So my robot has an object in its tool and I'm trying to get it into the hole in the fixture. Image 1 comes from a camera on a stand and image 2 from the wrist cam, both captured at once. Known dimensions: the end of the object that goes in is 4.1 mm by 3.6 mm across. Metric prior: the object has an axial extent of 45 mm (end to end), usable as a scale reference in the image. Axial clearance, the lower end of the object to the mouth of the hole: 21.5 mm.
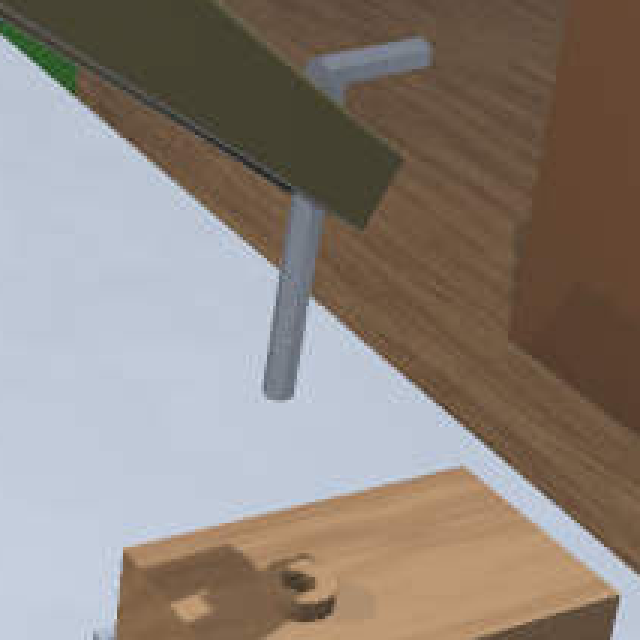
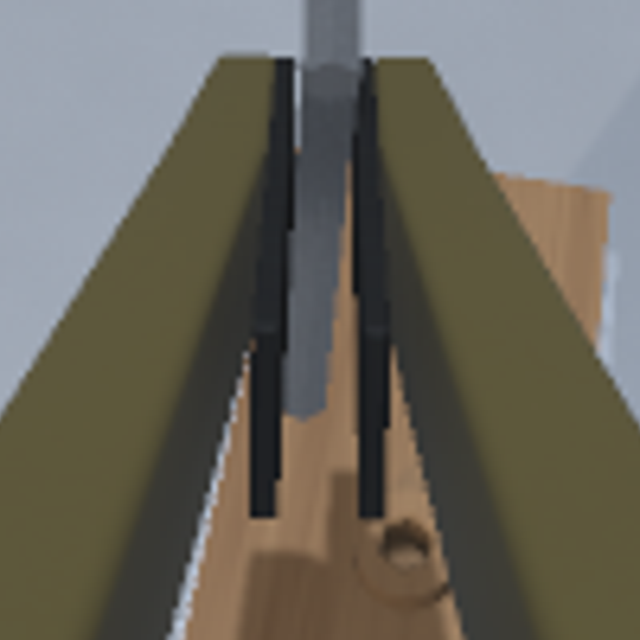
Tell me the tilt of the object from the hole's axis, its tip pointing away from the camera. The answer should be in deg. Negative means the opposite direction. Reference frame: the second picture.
0

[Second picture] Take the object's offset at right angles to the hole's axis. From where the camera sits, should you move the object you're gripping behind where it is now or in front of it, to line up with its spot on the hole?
In front

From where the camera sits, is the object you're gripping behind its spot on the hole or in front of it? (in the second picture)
Behind

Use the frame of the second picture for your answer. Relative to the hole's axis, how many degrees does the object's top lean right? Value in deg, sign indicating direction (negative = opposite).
2

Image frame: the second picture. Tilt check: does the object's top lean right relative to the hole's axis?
Yes

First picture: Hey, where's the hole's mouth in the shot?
[300, 579]

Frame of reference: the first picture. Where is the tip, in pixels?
[278, 394]

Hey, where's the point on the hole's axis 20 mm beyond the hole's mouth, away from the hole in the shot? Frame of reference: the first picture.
[319, 440]

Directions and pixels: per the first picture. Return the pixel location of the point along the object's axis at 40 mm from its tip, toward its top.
[324, 97]

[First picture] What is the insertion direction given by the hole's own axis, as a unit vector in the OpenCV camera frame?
[-0.08, 0.94, 0.34]

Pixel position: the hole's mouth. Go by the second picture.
[407, 541]

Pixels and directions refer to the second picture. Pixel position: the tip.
[302, 398]

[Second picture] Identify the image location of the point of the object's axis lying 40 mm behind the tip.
[328, 87]

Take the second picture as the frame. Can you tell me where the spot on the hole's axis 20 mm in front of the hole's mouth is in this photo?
[416, 423]

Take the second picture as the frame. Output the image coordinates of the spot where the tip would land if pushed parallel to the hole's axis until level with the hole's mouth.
[302, 527]

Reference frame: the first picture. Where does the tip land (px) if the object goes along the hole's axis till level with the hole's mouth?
[259, 540]

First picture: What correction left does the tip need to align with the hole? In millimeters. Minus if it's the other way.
-5.8

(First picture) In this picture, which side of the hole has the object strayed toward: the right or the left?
It has strayed toward the left.
